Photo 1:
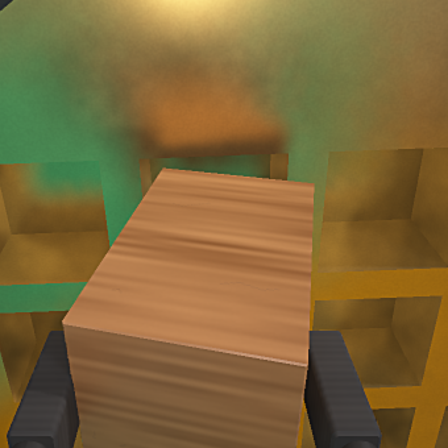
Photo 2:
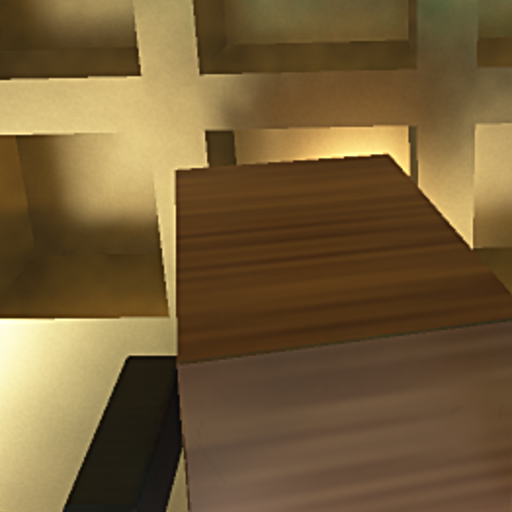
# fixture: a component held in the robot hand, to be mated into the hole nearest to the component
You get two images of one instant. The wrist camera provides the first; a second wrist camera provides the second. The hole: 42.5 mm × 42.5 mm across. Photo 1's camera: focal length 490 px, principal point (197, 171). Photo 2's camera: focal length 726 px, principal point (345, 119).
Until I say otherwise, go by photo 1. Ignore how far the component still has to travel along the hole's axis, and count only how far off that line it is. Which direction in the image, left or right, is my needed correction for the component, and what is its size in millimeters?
Left, 5 mm

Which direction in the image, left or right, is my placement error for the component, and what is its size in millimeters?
Right, 5 mm

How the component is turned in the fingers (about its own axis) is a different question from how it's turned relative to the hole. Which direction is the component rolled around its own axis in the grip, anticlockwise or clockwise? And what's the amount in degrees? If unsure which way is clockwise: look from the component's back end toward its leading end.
0°

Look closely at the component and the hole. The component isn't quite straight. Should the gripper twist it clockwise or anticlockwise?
anticlockwise

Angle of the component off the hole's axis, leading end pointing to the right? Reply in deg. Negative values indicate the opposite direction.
14

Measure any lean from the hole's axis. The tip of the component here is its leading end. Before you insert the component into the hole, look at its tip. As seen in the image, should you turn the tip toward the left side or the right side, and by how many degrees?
The left side, 14 degrees

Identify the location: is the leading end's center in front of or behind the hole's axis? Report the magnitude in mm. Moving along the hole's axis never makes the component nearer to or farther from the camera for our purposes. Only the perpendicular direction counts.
1 mm in front

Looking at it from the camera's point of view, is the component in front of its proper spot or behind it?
front
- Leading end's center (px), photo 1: (233, 238)
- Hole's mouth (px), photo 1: (215, 220)
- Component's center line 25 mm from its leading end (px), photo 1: (217, 297)
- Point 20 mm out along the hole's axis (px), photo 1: (219, 260)
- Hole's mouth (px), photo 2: (315, 225)
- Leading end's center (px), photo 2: (287, 258)
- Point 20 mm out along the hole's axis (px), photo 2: (308, 273)
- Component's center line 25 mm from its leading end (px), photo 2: (310, 328)
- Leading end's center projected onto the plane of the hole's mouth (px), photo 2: (293, 230)
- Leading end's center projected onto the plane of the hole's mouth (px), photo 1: (230, 216)
